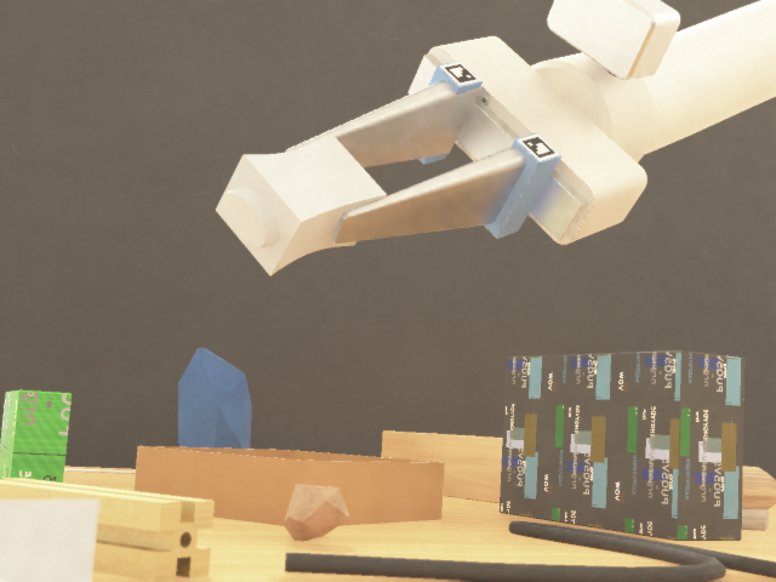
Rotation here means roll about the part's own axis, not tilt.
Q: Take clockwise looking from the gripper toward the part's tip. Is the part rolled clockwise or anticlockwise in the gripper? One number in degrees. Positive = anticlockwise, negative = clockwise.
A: 5

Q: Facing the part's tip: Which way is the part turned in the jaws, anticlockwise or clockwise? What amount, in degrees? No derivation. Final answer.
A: Clockwise, 5°

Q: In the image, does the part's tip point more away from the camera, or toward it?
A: Toward

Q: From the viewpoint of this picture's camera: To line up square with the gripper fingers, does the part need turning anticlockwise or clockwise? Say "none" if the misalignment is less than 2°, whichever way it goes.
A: Anticlockwise

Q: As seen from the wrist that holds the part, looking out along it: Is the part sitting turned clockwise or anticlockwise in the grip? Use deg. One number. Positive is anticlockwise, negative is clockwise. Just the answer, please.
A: 5
